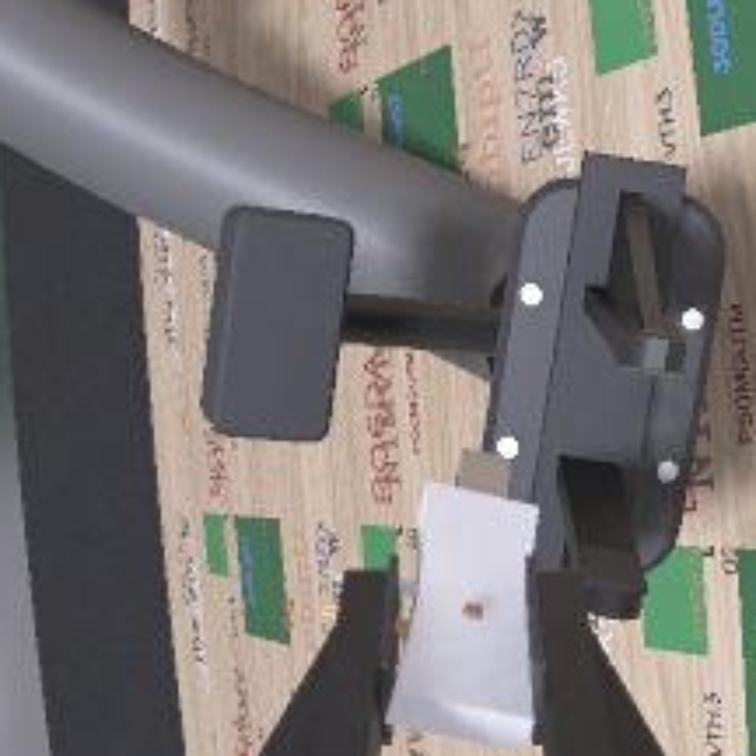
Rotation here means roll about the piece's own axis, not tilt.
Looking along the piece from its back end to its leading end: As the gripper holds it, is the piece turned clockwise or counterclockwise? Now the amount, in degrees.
14° clockwise
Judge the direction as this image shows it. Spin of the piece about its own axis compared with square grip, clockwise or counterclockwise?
Clockwise
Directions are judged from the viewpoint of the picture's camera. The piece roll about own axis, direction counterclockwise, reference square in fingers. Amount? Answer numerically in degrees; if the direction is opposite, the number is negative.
-14
